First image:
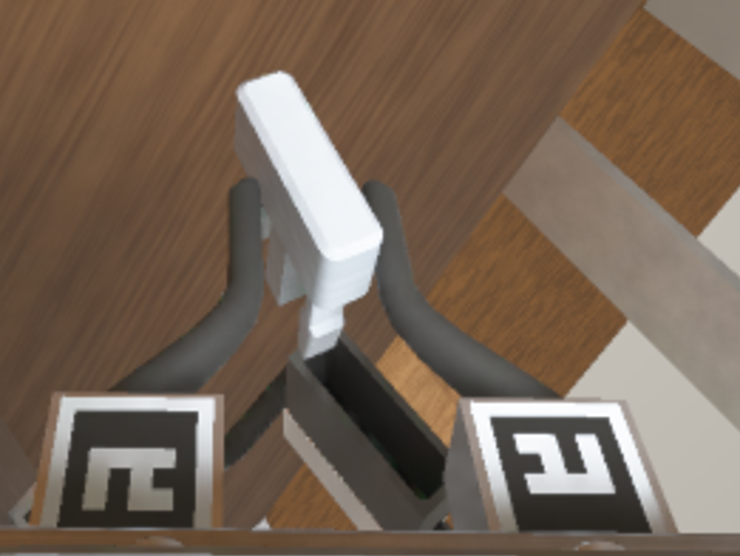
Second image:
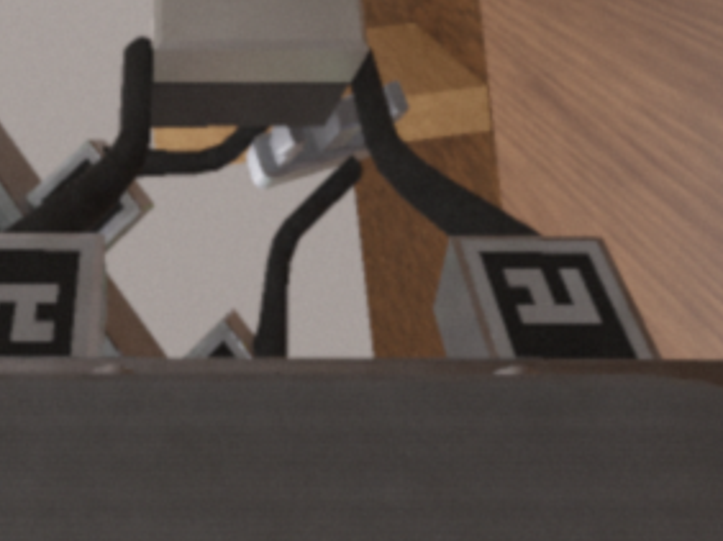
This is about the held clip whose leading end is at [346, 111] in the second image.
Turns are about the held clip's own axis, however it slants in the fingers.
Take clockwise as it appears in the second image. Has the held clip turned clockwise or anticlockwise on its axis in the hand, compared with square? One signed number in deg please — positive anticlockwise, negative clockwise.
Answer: -24

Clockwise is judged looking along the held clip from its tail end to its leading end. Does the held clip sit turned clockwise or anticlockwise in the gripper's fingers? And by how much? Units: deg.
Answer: anticlockwise, 24 deg
